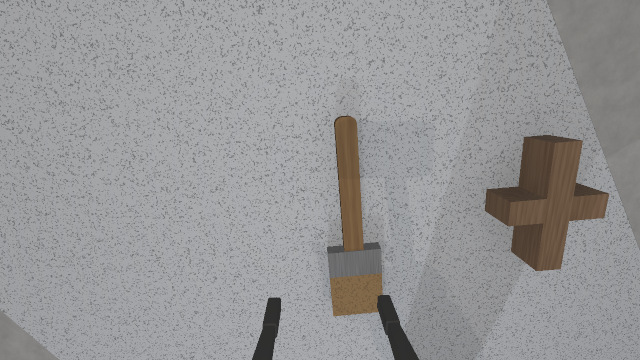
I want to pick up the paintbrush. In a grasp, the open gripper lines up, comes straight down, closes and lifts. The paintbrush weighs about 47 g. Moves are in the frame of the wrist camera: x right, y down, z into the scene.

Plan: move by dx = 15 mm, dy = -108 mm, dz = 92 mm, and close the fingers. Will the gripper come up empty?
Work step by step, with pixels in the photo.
Open fingertips: [313, 126] and [373, 126]
Their height above the table: 7 mm
Way in: clear.
The fingers overlap it by 5 mm from their tips.
Width at the pads: 18 mm
Once gripped, the pads press on it head-on.
Weight: about 47 g
Center of mass: [353, 244], 110 mm horizontally from the middle of where it's gripped
The pads can hold that.
Answer: No.

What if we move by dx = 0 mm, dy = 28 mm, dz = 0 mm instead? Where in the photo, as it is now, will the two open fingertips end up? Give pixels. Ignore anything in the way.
[281, 356] and [377, 353]

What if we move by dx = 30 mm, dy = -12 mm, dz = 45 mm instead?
[334, 257] and [408, 255]

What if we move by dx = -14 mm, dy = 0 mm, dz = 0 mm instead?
[253, 303] and [349, 301]

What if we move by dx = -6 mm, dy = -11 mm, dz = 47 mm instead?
[281, 258] and [355, 256]

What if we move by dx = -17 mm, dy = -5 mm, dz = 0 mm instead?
[247, 294] and [344, 292]

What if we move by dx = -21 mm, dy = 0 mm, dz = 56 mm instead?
[262, 269] and [332, 268]

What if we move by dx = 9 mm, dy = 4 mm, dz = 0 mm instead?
[297, 311] and [393, 309]
